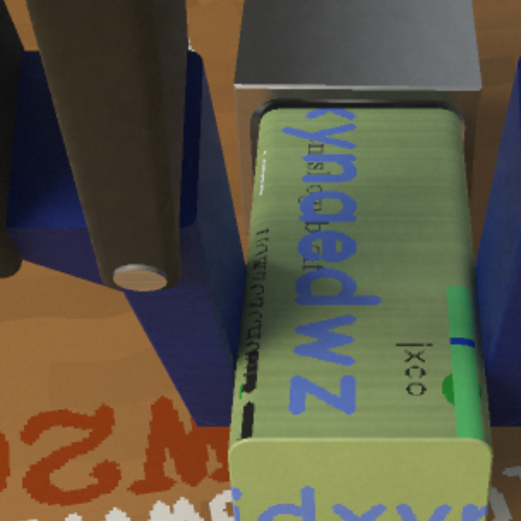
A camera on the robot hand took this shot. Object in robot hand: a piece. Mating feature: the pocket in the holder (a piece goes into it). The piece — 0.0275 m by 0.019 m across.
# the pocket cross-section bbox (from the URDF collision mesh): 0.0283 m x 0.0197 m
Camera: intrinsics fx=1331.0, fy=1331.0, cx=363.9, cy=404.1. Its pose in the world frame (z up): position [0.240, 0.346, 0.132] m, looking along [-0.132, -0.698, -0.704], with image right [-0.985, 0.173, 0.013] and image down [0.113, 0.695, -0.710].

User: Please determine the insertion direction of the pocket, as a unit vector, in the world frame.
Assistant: [-0.17, -0.99, 0.00]
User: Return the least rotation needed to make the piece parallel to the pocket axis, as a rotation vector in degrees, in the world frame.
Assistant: [0, 0, 0]
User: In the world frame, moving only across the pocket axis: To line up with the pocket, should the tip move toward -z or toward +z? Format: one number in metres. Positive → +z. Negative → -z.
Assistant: -0.006
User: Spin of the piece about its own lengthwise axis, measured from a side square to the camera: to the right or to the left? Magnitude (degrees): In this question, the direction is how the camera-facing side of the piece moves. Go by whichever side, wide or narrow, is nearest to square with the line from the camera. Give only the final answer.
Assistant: 0°
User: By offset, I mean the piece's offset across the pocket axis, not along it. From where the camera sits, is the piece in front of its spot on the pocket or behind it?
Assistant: in front
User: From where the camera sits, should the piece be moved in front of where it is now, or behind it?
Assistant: behind
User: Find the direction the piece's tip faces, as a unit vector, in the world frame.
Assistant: [-0.17, -0.99, 0.00]
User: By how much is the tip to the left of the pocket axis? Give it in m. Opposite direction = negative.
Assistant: 0.000
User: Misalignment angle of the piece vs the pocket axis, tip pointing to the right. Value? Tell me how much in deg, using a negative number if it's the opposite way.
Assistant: 0
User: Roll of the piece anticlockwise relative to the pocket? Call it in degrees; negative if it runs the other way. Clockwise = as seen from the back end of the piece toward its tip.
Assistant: 1
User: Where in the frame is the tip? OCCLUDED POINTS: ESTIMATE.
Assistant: [360, 166]
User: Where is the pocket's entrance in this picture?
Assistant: [357, 165]
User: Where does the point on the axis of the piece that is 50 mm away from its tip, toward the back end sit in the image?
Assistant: [360, 421]
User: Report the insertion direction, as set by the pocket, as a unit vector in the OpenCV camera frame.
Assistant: [0.00, -0.70, 0.71]
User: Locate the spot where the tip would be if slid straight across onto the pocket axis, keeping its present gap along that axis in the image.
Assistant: [356, 199]
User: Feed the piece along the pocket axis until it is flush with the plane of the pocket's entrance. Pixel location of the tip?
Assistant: [360, 133]
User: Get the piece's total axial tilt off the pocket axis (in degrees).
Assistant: 0°
